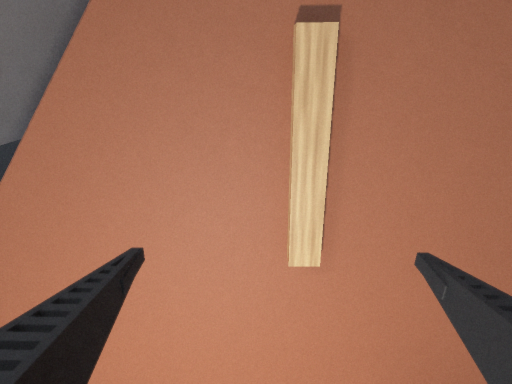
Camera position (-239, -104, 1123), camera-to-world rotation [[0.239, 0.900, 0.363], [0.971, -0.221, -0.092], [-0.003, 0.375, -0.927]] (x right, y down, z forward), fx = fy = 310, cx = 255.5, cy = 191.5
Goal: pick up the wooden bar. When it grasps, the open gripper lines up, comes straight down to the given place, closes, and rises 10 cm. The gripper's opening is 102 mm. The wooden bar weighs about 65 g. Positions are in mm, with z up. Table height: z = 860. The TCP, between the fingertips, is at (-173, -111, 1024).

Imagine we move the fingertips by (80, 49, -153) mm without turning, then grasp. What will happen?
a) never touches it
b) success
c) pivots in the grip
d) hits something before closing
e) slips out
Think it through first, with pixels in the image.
Open fingertips: (283, 221) and (395, 223)
Their height above the table: 11 mm
Way in: clear.
The fingers overlap it by 7 mm from their tips.
Width at the pads: 31 mm
Once gripped, the pads press on it about 10° from head-on.
Weight: about 65 g
Center of mass: (308, 159), 58 mm horizontally from the middle of where it's gripped
The pads can hold that.
Answer: b

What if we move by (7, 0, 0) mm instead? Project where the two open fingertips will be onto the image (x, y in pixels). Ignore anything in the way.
(151, 268) and (416, 273)

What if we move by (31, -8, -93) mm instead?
(195, 218) and (342, 220)
